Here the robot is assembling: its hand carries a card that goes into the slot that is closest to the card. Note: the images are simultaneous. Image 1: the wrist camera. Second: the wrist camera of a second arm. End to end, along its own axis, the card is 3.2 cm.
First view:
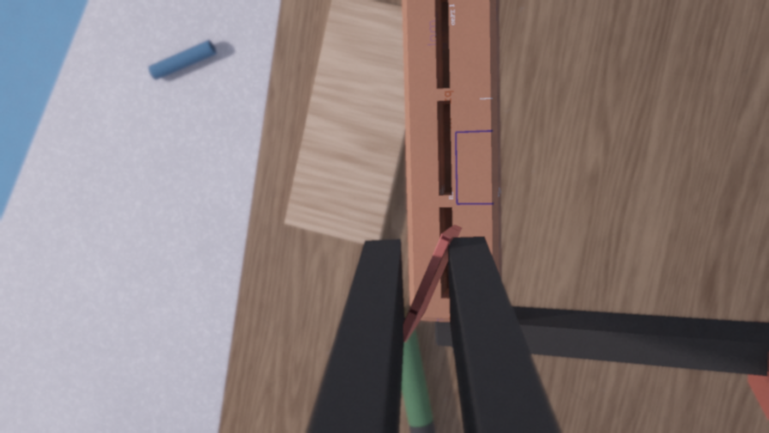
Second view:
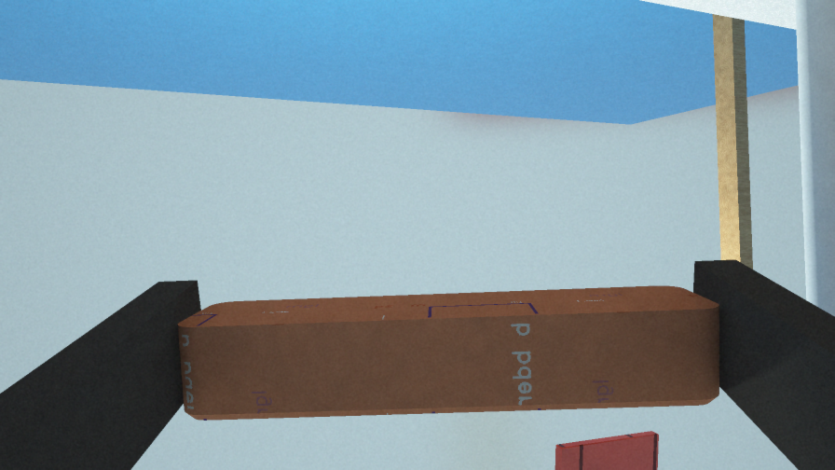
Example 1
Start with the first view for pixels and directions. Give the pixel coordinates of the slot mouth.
(446, 253)
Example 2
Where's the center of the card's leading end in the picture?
(440, 268)
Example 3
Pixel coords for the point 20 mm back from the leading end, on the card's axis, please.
(430, 280)
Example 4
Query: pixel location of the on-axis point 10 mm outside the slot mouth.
(441, 259)
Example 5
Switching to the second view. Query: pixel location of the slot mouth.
(597, 386)
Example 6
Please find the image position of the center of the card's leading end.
(608, 438)
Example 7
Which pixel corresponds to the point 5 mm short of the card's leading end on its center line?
(607, 463)
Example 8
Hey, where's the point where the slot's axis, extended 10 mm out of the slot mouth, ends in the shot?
(598, 434)
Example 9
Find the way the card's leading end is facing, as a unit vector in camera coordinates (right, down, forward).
[0.02, -1.00, -0.04]
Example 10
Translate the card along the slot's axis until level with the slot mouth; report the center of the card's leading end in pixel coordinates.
(607, 385)
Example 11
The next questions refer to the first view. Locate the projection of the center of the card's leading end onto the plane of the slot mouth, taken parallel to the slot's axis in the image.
(446, 260)
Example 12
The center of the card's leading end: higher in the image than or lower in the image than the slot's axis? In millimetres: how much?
2.1 mm lower
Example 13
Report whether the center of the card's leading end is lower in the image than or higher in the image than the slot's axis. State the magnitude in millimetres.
2.1 mm lower
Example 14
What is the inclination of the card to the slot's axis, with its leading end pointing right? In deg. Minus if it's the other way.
-2
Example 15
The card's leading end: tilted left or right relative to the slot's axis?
Left
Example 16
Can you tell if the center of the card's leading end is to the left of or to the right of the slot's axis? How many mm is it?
0.1 mm left
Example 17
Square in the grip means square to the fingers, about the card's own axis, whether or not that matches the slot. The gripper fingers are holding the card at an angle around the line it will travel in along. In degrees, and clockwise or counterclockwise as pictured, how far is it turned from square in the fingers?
25 degrees, clockwise
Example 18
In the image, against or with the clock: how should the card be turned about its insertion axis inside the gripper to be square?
against the clock
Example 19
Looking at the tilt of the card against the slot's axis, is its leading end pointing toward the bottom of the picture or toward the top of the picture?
Down
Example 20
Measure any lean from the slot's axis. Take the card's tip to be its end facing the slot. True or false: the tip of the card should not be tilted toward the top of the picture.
False
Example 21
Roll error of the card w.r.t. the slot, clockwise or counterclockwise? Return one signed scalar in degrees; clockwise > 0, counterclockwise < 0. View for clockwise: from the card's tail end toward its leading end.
24
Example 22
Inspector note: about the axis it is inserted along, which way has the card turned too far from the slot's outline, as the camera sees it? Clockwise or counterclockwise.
clockwise
